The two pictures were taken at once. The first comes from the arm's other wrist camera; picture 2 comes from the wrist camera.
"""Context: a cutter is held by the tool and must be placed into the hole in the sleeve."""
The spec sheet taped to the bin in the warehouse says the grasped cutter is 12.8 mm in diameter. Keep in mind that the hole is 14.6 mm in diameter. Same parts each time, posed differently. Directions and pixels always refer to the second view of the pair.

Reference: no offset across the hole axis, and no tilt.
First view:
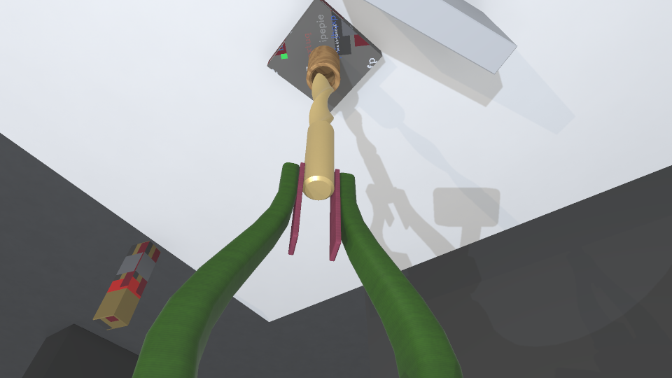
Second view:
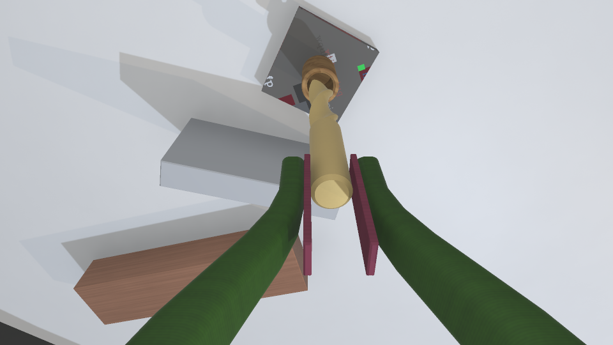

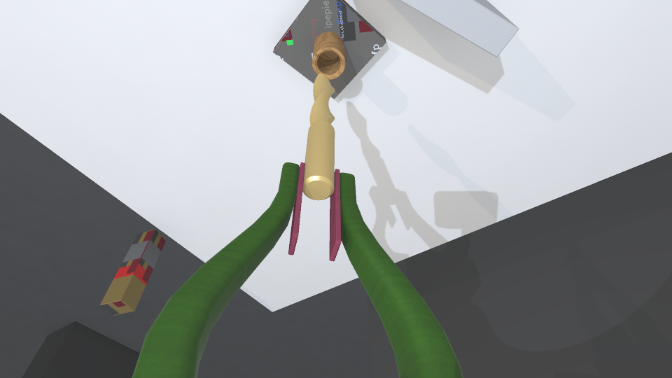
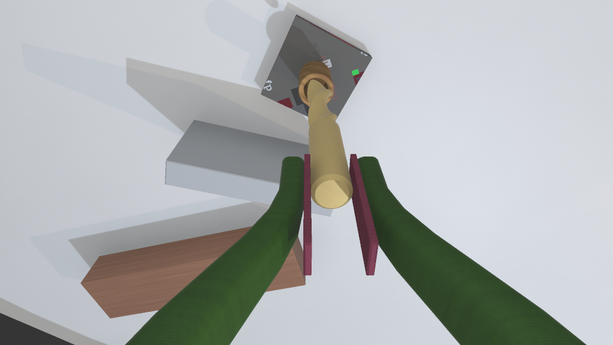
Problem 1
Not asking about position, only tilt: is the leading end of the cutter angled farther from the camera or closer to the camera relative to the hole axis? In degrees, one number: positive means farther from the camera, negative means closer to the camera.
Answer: -0.1
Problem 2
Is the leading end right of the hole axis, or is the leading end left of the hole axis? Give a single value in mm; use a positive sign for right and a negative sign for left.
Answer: 1.6

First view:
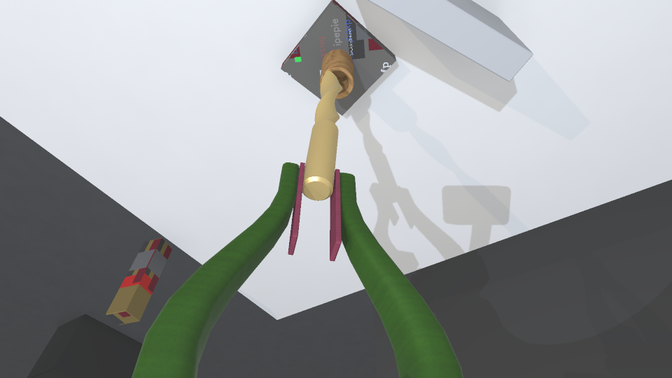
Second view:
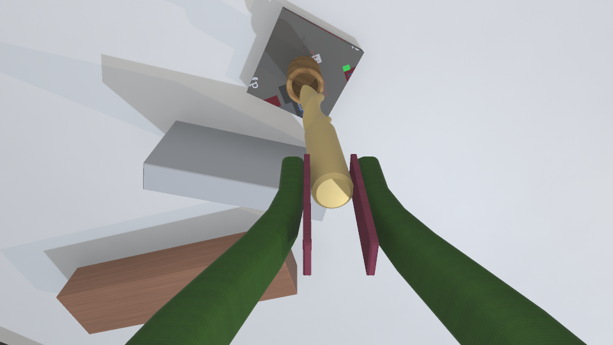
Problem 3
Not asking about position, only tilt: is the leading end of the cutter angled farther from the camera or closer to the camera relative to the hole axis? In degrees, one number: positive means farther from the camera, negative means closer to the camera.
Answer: 0.8
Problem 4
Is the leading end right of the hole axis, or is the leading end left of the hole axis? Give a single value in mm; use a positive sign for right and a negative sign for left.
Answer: 2.8

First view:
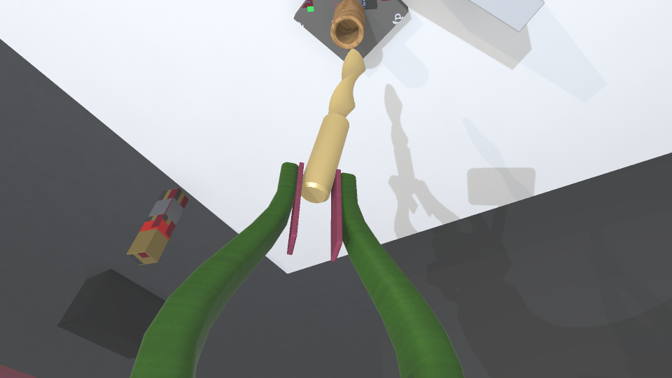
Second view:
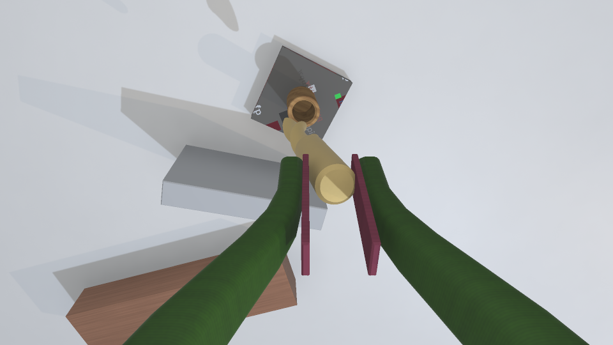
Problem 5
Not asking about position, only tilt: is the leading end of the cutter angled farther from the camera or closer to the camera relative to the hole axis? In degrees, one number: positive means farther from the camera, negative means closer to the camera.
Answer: 6.8
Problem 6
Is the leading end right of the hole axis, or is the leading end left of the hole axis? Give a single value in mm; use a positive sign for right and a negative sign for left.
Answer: -7.8

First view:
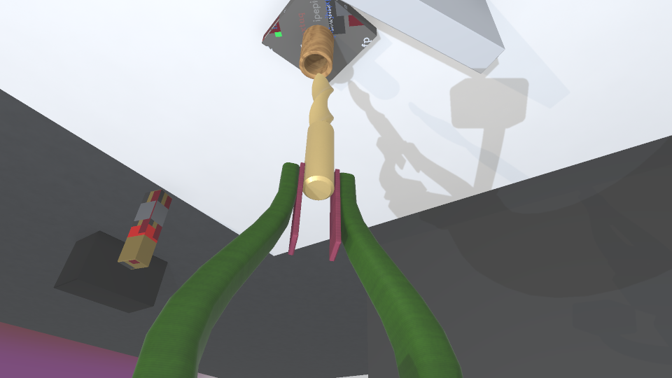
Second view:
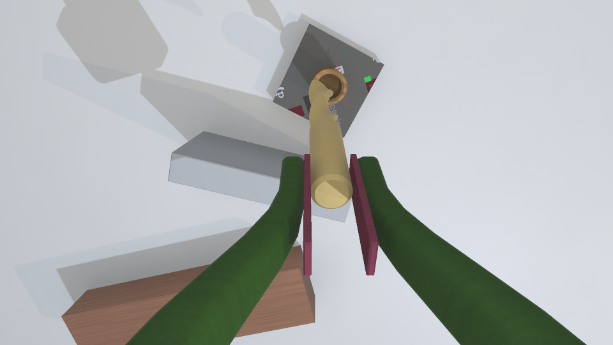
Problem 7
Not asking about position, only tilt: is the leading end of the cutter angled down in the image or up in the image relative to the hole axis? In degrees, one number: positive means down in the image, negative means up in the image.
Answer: -13.2
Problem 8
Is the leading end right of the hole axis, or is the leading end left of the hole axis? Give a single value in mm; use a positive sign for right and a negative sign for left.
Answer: -5.4
